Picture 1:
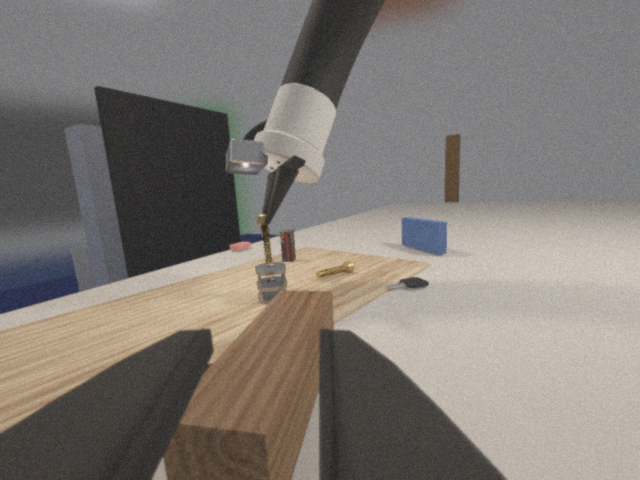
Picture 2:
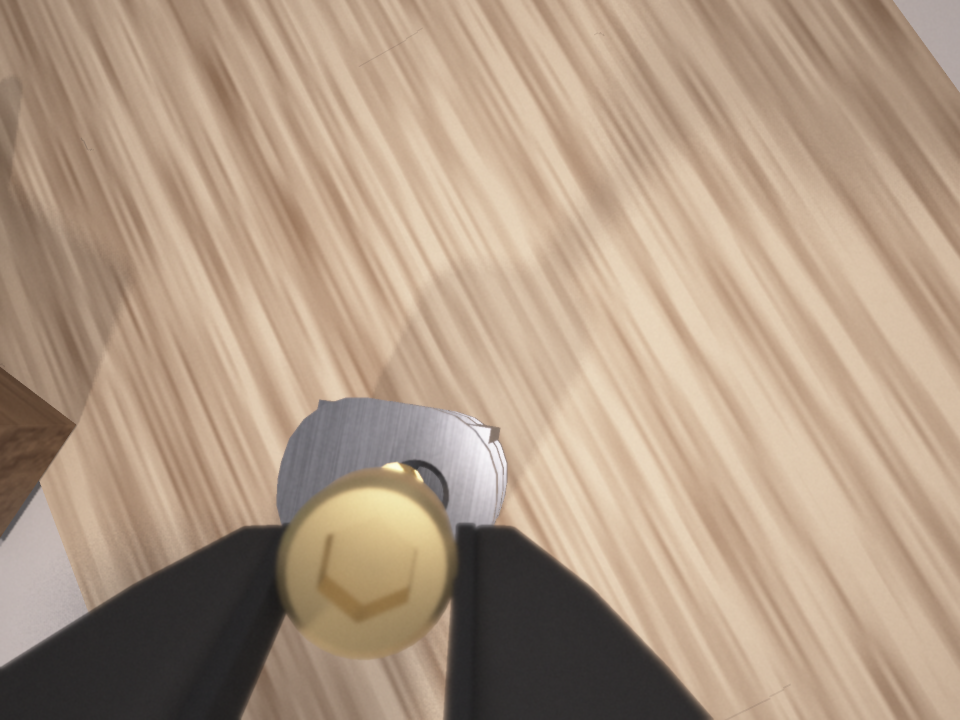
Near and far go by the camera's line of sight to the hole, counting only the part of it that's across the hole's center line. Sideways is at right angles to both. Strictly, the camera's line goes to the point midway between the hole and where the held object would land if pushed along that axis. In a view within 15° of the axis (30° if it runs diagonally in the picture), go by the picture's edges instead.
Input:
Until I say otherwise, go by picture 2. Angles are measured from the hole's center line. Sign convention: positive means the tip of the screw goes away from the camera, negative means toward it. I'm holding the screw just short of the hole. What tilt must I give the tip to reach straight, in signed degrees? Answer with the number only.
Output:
-11

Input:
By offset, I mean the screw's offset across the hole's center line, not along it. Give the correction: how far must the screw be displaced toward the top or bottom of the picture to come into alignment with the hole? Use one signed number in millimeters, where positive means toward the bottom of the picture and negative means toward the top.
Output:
+2 mm

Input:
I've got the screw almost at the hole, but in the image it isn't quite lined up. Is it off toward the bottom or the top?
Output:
top

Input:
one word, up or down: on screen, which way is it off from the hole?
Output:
up

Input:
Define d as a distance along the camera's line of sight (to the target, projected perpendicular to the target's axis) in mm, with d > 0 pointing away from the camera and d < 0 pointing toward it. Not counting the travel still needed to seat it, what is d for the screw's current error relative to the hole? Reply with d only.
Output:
2

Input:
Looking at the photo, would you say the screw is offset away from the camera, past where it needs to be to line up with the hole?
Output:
Yes

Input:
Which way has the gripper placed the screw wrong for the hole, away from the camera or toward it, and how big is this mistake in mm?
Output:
Away from the camera, 2 mm.

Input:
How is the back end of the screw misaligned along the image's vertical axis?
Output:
Tilted down

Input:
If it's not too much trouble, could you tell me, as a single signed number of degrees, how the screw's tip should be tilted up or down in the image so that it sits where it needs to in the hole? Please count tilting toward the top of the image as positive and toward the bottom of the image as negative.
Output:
-6°
